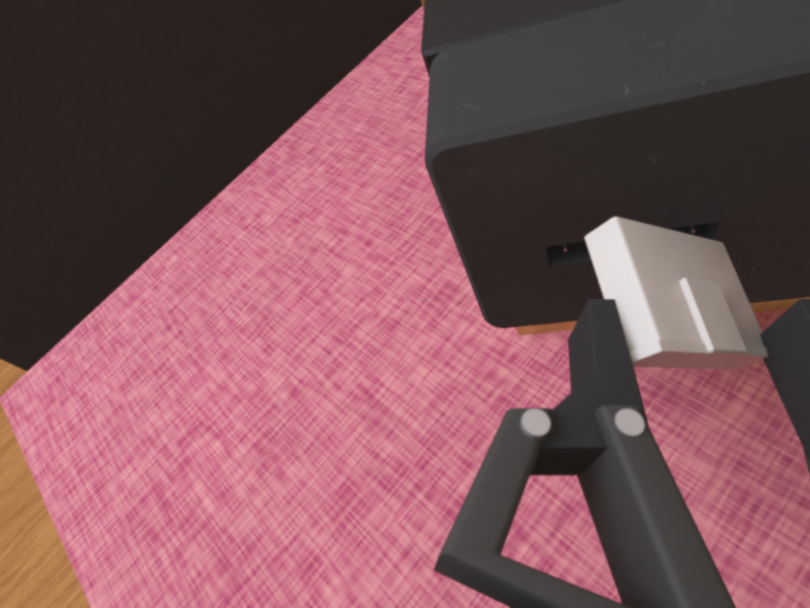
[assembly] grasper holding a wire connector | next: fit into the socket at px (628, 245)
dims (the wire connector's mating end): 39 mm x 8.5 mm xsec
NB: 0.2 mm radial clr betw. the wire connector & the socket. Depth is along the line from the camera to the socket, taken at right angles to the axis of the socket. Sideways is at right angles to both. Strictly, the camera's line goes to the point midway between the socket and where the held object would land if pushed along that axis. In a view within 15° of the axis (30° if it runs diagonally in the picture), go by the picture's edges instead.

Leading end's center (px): [657, 239]
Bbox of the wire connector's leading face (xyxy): [582, 215, 724, 259]
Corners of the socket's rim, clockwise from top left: [545, 246], [719, 221], [713, 244], [548, 266]
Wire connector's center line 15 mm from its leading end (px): [680, 300]
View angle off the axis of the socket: 54 degrees
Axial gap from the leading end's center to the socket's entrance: 8 mm
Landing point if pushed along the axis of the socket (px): [650, 213]
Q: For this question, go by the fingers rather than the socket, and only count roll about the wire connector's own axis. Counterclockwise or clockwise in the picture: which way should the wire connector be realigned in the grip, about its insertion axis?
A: counterclockwise
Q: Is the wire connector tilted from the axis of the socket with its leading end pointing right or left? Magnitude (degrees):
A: 6 degrees left
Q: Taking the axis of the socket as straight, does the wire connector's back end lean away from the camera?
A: Yes
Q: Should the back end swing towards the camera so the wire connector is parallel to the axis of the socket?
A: Yes
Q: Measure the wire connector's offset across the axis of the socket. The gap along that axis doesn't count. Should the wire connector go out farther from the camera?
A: Yes
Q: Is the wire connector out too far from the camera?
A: No
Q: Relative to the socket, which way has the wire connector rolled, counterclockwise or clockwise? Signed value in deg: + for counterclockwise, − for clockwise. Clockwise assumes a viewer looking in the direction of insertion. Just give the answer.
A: -47
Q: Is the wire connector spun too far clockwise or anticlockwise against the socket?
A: clockwise
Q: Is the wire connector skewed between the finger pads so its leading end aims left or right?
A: Left
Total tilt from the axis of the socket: 15 degrees
